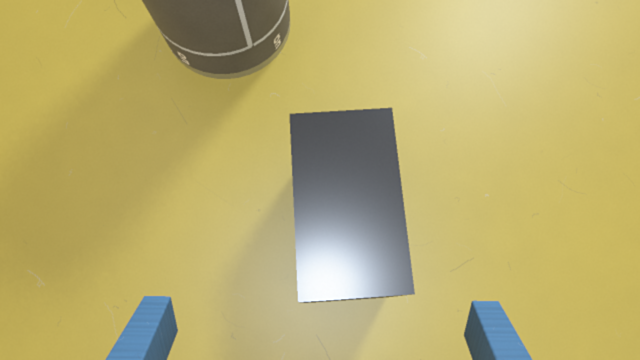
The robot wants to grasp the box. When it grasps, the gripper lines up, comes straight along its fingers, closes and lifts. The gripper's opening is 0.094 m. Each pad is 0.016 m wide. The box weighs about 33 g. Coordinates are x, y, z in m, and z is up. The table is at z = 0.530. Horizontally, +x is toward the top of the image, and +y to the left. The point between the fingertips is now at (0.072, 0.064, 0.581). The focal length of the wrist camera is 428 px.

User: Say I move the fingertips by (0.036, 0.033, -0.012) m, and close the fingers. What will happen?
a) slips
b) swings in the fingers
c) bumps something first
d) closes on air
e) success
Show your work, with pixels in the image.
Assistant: Open fingertips: (103, 212) and (357, 215)
Their height above the table: 0.039 m
Way in: a finger hits the box at (363, 296).
Answer: c
